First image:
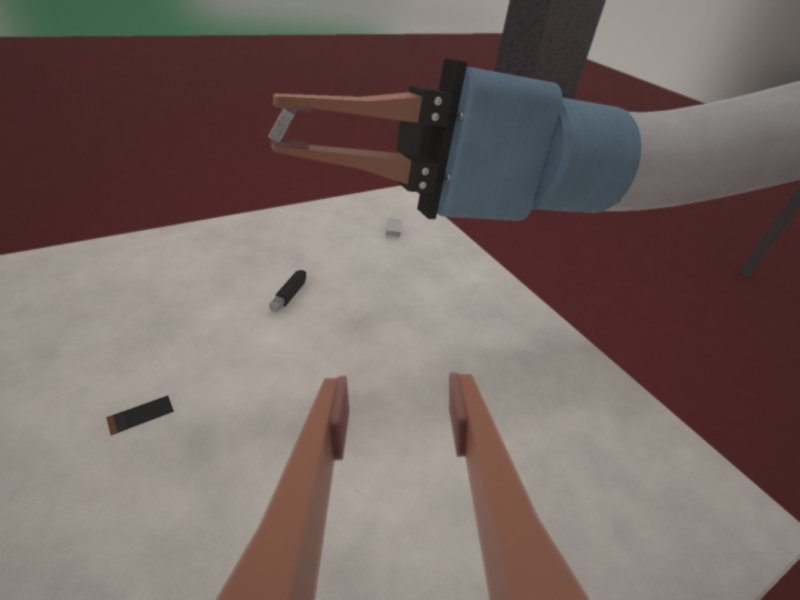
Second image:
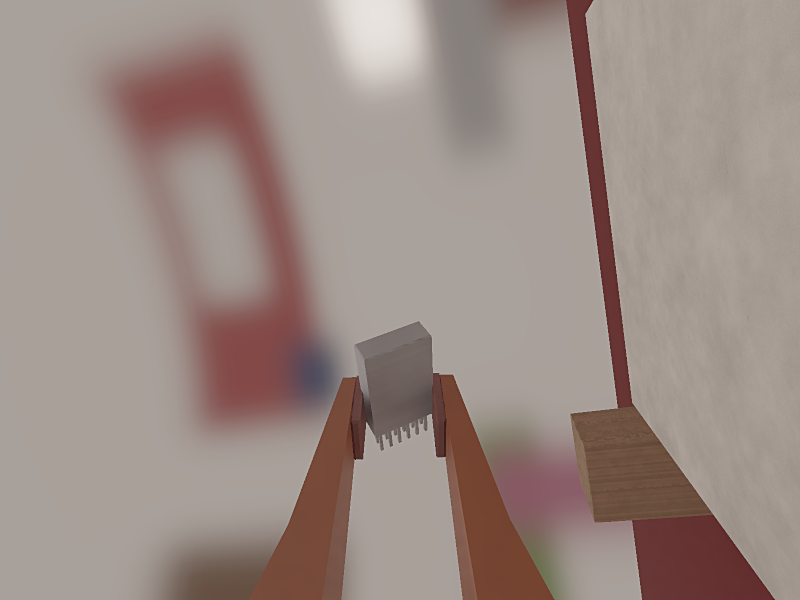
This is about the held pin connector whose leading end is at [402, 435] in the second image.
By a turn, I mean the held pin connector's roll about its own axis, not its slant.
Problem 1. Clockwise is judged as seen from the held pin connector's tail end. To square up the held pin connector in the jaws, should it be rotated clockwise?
yes
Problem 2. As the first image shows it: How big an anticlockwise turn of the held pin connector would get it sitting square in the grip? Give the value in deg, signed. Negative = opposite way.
25
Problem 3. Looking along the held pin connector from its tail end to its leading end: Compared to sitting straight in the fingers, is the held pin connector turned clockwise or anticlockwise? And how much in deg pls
anticlockwise, 25°
